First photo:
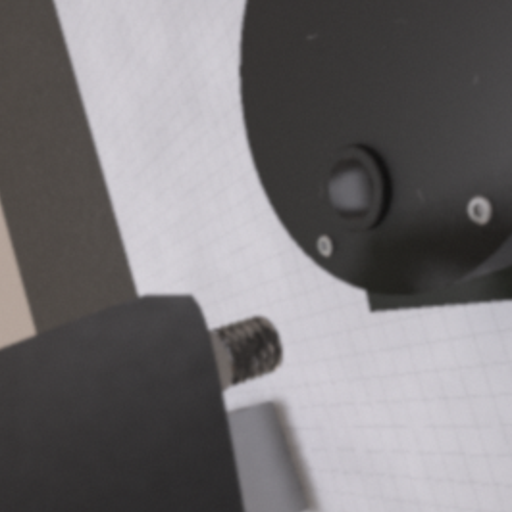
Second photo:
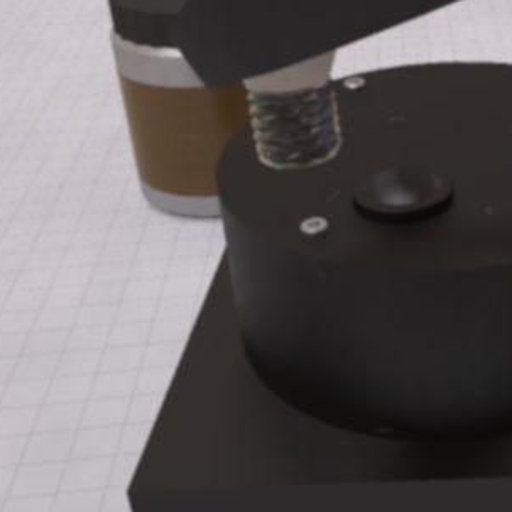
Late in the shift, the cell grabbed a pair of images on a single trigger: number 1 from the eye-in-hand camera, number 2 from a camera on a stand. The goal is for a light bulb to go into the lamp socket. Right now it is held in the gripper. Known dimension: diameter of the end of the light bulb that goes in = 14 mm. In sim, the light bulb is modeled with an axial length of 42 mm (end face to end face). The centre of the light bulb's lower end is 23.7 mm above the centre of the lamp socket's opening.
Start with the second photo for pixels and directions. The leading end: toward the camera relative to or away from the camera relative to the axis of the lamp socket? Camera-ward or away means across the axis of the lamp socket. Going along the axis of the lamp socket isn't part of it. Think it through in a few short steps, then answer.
The second photo: leading end at [300, 150], lamp socket at [402, 185]
The first photo: leading end at [267, 342], lamp socket at [350, 189]
Let g be the gap along the axis, d the offset away from the second photo's camera, and s the offset to the right in the second photo
s ≈ -17.5 mm
In the second photo it looks 7.1 mm out along the axis: 0.88 g + 0.48 d + 0.02 s = 7.1
In the first photo it looks 31.5 mm across the axis (down is positive): -0.97 d - 0.25 s = 31.5
Solving: g = 23.7 mm, d = -28.0 mm
=> toward
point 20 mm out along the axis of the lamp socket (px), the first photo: [281, 201]
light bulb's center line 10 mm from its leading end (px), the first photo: [230, 355]
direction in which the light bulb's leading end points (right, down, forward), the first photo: [0.83, -0.22, 0.51]
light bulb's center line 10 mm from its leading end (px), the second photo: [291, 96]
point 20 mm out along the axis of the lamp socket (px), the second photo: [395, 94]
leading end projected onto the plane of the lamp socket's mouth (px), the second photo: [315, 270]
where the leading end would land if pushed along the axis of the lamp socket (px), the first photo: [343, 318]
